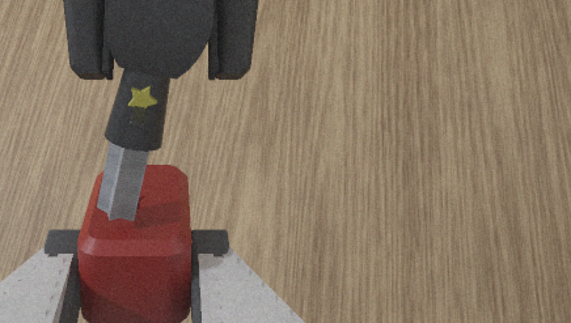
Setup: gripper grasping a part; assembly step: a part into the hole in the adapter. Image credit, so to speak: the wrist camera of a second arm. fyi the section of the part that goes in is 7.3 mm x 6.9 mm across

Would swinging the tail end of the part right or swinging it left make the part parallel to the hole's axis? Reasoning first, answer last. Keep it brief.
Tip at [117, 211]
30 mm back along its center line: [151, 52]
If it were straight, that would be at [112, 49]
The difference has a component of 39.0 px right
At about 6.04 px/mm, that's 39.0 / 6.04 = 6.5 mm
Its tail end leans asin(6.5 / 30) = 13° that way, so its tip points left
Final answer: Left
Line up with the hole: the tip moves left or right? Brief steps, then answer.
Tip at [117, 211], hole at [127, 202]
Gap along the axis ≈ 2.4 mm
Pushed straight in, it lands at [117, 223]
Its miss has a component of 9.9 px left
Scale that way ≈ 5.38 px/mm
Offset = 9.9 / 5.38 = 1.8 mm
Final answer: Right
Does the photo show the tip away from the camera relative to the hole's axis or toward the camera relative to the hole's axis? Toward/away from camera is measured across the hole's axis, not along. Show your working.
Tip at [117, 211], hole at [127, 202]
Gap along the axis ≈ 2.4 mm
Pushed straight in, it lands at [117, 223]
Its miss has a component of 20.0 px toward the camera
Scale that way ≈ 2.86 px/mm
Offset = 20.0 / 2.86 = 7.0 mm
Final answer: Toward
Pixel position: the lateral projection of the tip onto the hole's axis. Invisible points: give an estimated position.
[127, 191]
